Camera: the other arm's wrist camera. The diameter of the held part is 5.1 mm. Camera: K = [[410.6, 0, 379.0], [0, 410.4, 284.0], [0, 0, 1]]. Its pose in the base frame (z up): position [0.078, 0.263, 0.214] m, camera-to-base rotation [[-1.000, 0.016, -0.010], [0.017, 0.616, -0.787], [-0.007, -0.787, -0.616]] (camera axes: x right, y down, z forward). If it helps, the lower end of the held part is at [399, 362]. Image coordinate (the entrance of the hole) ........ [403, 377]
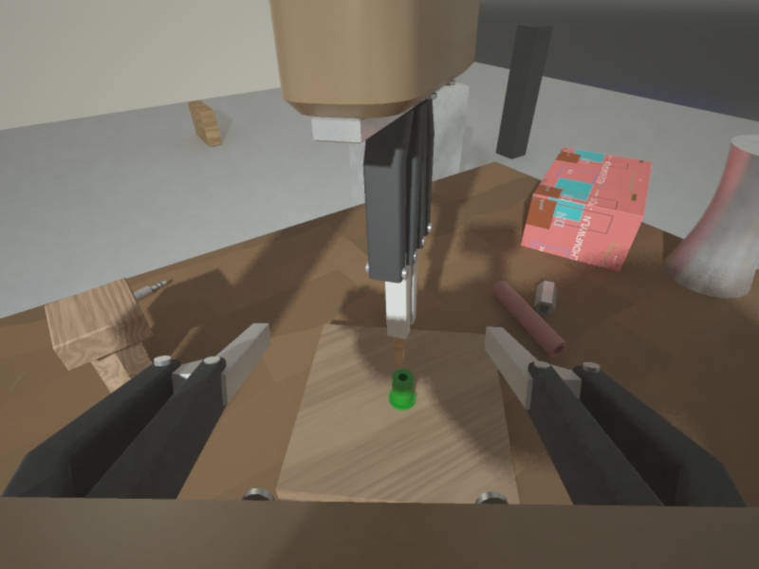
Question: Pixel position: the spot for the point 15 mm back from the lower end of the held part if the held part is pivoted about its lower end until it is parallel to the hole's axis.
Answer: [399, 342]
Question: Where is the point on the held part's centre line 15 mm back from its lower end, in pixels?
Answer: [399, 341]
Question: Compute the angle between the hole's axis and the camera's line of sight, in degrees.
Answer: 39 degrees
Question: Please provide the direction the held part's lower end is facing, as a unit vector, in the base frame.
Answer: [-0.02, 0.10, -1.00]
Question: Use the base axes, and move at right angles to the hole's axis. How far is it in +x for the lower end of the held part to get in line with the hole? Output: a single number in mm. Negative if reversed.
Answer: -2.4
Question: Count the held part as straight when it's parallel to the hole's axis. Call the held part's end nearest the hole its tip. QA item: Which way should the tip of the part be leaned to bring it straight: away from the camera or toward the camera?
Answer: The tip should be leaned 5° away from the camera.
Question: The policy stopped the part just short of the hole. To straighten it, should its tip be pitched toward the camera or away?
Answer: Its tip should be pitched away from the camera.
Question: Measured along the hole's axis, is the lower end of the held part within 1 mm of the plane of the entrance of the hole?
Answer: No
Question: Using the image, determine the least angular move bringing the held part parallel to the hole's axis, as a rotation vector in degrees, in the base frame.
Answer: [-6, -1, 0]
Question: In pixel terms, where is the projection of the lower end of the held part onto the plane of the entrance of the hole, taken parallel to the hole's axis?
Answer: [398, 375]
